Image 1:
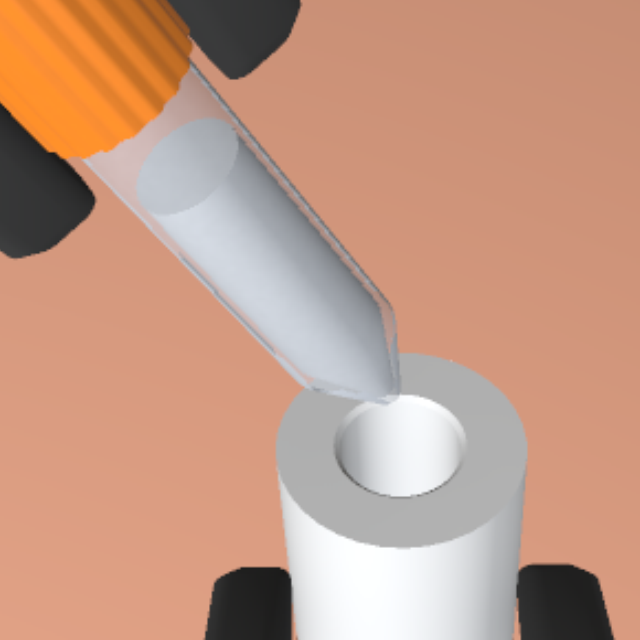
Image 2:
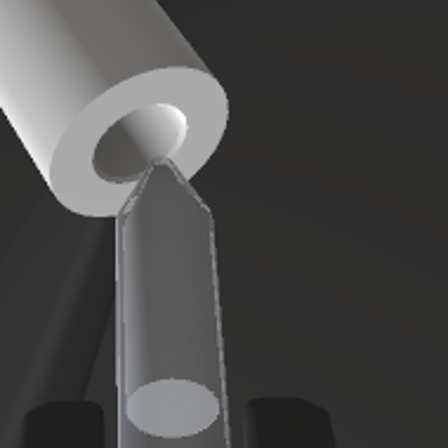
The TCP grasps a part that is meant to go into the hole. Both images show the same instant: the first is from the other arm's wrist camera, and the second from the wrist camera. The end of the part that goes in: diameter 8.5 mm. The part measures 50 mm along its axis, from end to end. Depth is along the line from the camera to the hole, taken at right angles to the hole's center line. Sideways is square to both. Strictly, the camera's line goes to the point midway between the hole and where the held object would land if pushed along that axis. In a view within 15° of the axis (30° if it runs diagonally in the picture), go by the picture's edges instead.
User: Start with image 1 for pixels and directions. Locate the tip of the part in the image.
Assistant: (387, 392)

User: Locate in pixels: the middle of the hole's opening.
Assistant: (400, 444)

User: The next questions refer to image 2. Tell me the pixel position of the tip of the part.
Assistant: (161, 164)

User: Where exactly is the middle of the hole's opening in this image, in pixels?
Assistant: (140, 144)

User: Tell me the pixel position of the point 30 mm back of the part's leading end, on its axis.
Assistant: (173, 431)

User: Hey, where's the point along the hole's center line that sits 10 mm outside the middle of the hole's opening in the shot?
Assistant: (190, 218)

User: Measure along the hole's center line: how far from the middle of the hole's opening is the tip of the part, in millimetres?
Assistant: 4 mm

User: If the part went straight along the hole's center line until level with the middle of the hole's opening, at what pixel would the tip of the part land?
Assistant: (139, 133)

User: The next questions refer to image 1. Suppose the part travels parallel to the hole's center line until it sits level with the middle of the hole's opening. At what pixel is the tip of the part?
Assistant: (388, 430)

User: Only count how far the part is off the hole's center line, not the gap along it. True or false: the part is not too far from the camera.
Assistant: False

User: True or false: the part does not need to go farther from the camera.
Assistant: True

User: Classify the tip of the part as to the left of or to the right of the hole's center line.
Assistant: left

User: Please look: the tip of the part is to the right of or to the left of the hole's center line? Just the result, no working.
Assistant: left

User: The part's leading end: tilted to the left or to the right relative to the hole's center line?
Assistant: right

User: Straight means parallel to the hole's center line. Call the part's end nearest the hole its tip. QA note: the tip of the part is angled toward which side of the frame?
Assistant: Right

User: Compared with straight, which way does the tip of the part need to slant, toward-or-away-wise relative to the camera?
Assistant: Toward the camera

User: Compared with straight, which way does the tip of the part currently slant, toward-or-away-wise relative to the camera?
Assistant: Away from the camera

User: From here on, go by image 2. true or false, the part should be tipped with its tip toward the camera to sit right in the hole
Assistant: true

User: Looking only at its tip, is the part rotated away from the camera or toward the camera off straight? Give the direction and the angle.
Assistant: Away from the camera, 16°
